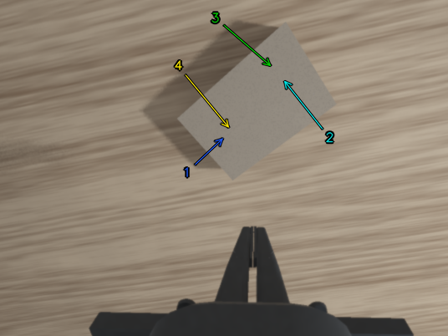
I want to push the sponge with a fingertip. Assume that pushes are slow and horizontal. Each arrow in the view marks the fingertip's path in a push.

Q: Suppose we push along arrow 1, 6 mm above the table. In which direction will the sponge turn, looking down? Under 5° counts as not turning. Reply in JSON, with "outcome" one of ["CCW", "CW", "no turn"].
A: {"outcome": "no turn"}
